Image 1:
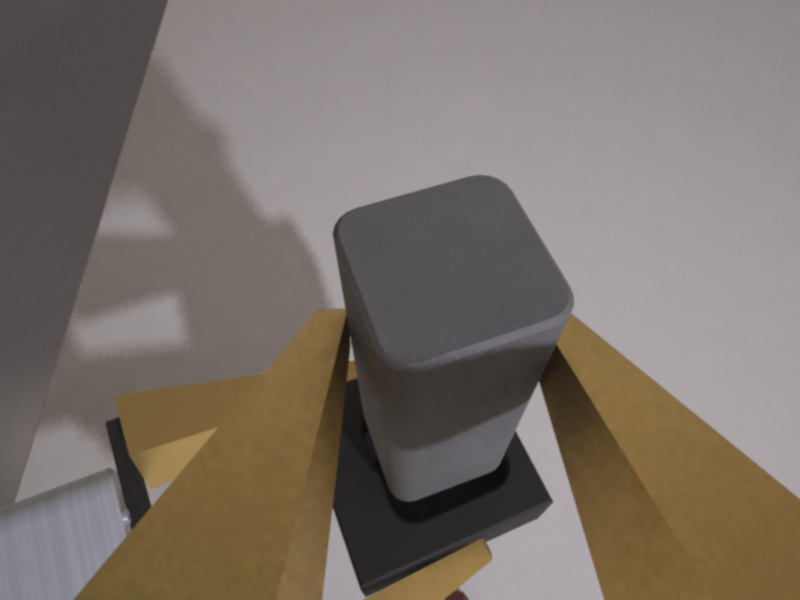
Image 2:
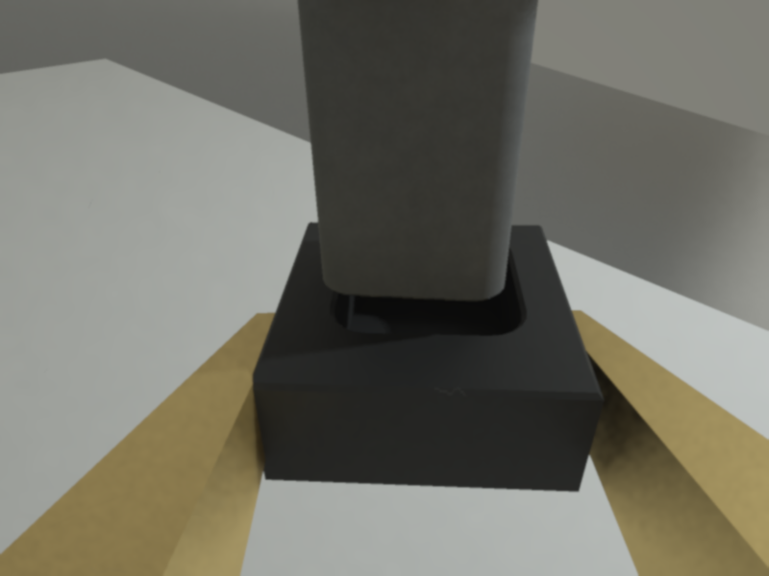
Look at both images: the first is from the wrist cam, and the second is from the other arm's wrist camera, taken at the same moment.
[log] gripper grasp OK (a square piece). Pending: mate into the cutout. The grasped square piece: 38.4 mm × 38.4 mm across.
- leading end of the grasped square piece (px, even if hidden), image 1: (431, 431)
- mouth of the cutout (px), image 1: (433, 445)
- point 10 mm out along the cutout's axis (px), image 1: (434, 435)
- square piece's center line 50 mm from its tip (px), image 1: (437, 368)
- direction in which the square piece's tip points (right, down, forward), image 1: [0.00, 0.52, 0.85]
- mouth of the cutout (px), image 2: (427, 277)
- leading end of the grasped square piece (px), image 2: (416, 253)
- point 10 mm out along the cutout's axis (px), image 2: (428, 240)
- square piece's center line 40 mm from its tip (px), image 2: (418, 74)
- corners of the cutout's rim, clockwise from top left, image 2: (350, 234), (504, 236), (527, 333), (329, 329)
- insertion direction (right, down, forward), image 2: [0.01, 0.83, 0.56]
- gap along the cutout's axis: 6.5 mm
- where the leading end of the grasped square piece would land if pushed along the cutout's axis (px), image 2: (415, 277)
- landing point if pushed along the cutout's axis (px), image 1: (430, 437)
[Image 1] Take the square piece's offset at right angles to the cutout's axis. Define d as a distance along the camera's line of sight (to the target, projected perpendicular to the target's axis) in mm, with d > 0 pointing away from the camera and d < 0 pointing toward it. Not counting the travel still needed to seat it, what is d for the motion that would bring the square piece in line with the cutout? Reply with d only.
-2.4
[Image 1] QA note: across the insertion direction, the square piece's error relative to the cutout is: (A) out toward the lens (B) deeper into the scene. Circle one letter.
B
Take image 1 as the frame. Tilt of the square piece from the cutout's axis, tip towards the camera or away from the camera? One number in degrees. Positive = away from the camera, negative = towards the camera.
-0.1
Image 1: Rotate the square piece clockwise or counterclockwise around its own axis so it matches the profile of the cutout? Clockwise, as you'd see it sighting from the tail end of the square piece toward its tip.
counterclockwise
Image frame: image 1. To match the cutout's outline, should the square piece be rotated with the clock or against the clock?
against
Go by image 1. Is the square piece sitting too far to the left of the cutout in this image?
Yes
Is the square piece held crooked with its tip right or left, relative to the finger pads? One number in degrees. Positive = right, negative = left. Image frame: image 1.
0.0
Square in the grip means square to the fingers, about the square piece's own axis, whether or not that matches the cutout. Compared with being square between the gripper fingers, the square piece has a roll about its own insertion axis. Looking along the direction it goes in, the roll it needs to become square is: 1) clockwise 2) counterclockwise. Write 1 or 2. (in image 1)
1
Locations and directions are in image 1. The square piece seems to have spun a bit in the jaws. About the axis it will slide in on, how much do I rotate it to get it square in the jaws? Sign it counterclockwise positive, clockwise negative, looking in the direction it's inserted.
-19.5°
